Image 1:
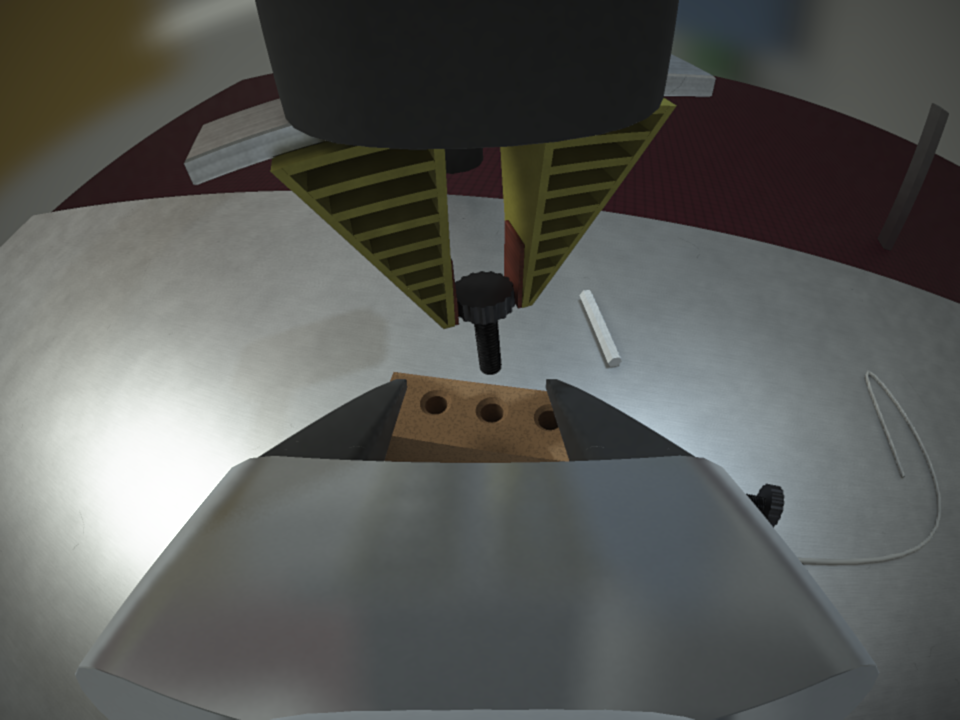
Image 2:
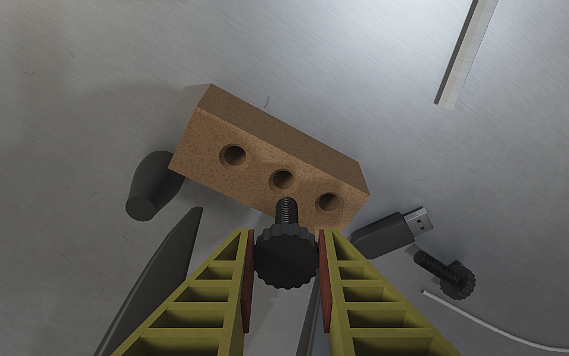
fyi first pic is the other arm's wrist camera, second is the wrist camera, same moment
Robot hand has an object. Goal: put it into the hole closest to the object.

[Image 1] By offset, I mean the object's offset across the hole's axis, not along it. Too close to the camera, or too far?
Too far.

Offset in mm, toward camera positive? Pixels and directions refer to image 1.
-3 mm

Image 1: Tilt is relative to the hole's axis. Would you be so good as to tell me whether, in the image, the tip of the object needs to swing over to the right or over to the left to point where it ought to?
It needs to swing 1.7° over to the left.

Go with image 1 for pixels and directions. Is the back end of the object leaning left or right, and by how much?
Left, 1.7°

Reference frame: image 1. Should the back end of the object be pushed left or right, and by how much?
Right, 1.7°

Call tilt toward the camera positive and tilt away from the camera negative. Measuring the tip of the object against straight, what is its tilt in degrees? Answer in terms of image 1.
+5.2°

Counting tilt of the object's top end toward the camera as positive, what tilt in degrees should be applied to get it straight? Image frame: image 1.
5.2°

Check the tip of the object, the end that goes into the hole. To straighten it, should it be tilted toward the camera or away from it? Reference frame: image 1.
Away from it
